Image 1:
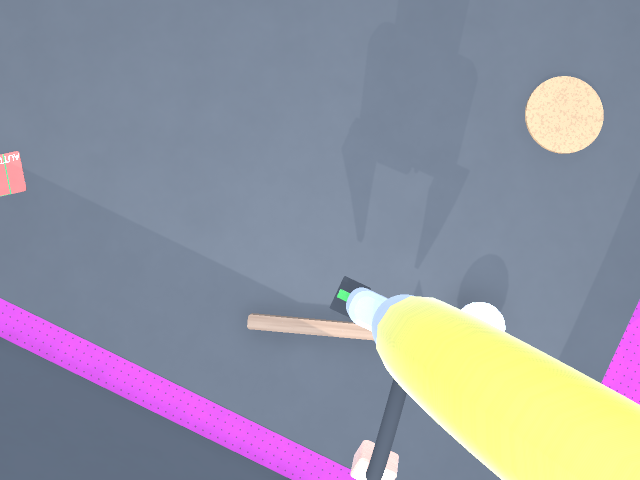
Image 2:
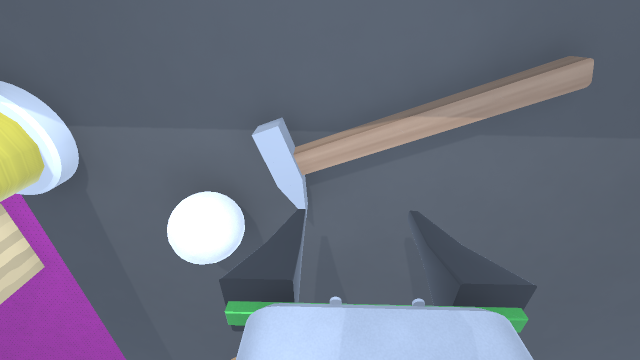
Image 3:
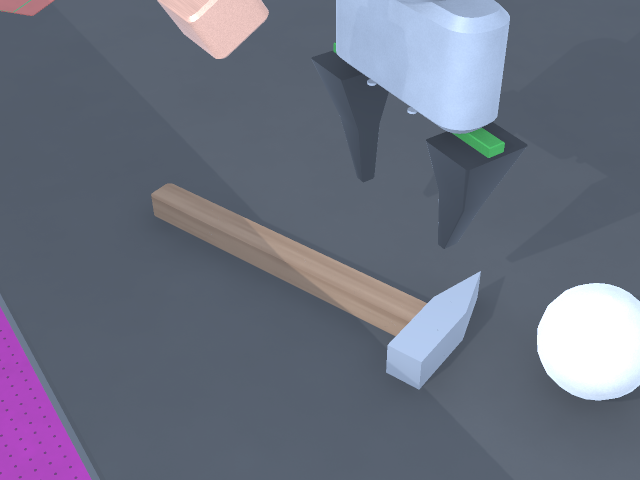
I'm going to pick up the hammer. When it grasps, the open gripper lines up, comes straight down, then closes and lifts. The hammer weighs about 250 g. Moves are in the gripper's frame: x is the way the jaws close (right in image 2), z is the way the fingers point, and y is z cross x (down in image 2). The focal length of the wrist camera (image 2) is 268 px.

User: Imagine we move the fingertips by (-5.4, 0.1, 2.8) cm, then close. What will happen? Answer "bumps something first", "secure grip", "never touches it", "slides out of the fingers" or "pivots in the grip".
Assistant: never touches it

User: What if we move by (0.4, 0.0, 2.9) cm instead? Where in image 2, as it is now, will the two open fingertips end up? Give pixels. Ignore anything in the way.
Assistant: (313, 190) and (403, 192)
